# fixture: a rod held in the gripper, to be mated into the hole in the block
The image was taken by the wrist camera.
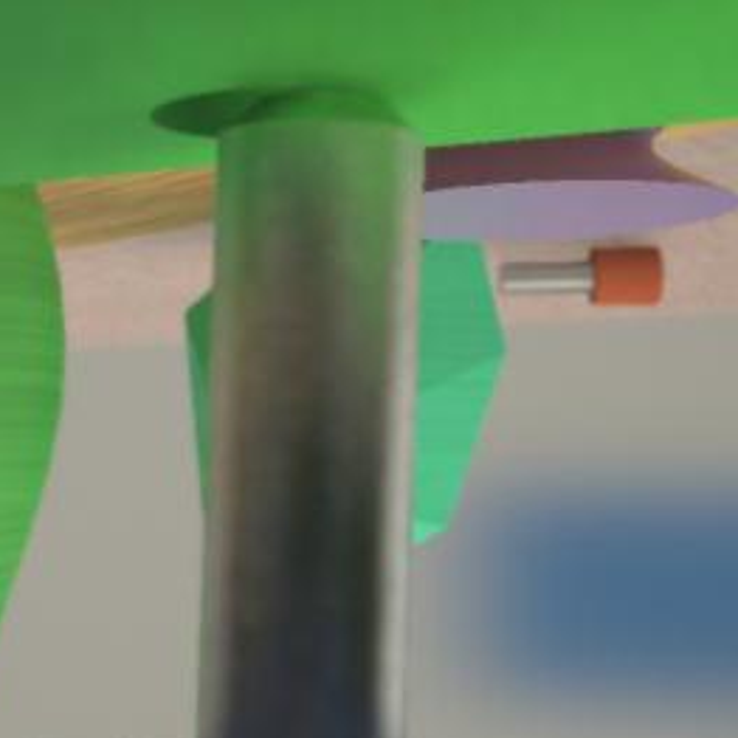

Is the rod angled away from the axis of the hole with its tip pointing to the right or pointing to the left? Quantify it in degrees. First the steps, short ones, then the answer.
Tip at [321, 105]
20 mm back along its center line: [304, 607]
If it were straight, that would be at [327, 608]
The difference has a component of 23.3 px to the left
At about 25.56 px/mm, that's 23.3 / 25.56 = 0.9 mm
Its tail end leans asin(0.9 / 20) = 3° that way, so its tip points to the right
Answer: 3° right
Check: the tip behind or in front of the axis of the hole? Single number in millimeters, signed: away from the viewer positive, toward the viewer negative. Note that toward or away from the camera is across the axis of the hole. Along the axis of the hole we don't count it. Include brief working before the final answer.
Tip at [321, 105], hole at [264, 115]
Gap along the axis ≈ 0.3 mm
Pushed straight in, it lands at [321, 98]
Its miss has a component of 15.1 px toward the viewer
Scale that way ≈ 5.51 px/mm
Offset = 15.1 / 5.51 = 2.7 mm
Answer: -2.7
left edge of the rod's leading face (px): [254, 104]
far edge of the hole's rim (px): [267, 139]
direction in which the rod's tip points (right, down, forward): [0.04, -1.00, 0.05]
